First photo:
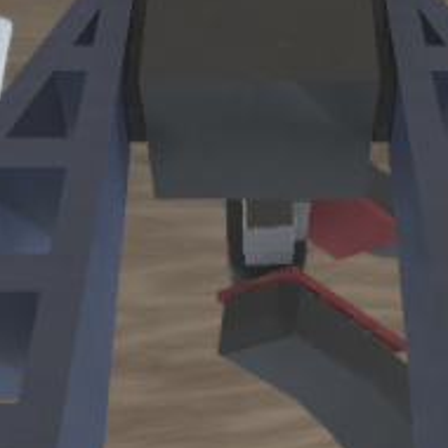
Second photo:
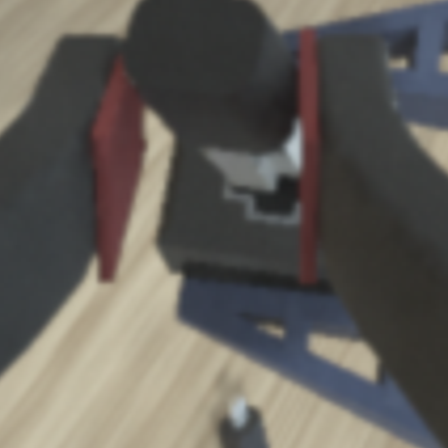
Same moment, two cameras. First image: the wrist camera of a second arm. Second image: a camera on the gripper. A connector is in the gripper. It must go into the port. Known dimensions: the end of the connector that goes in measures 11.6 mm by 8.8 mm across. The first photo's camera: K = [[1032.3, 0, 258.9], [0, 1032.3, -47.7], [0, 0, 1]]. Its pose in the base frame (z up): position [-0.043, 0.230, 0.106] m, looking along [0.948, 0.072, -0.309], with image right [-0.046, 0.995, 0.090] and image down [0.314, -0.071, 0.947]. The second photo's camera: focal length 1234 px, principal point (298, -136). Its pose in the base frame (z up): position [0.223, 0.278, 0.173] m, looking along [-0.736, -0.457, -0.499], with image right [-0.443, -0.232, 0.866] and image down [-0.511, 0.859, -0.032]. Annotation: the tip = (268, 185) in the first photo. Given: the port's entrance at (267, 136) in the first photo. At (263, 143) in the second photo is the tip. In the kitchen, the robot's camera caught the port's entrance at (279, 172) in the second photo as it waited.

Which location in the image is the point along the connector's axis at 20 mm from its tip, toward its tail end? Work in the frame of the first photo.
(265, 237)
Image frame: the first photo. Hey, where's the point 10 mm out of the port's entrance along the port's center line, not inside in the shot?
(267, 181)
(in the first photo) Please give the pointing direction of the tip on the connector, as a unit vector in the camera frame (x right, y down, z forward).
[0.01, -0.57, -0.82]
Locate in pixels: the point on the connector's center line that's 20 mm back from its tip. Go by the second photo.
(225, 87)
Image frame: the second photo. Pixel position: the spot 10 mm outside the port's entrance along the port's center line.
(277, 152)
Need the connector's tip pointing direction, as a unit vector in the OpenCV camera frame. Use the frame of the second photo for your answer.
[0.18, 0.49, 0.85]
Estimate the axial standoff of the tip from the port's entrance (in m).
0.014
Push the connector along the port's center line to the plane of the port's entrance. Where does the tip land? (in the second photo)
(265, 171)
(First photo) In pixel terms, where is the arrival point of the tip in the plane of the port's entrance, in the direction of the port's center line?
(268, 124)
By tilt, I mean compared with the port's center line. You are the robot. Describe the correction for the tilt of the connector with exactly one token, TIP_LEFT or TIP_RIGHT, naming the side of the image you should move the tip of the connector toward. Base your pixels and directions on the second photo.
TIP_LEFT
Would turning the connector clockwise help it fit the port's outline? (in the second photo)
No.
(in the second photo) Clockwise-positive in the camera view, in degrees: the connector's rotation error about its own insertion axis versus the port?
3°
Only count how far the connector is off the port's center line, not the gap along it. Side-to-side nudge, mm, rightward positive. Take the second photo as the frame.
2 mm
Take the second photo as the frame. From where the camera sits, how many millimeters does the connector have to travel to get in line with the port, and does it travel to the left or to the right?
2 mm, to the right
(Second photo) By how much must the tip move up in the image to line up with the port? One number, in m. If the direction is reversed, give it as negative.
0.000
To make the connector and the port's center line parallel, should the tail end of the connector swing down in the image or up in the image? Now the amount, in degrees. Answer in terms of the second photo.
2° down
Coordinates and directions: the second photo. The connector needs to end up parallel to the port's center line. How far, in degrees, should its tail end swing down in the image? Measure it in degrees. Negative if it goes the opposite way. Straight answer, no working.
2
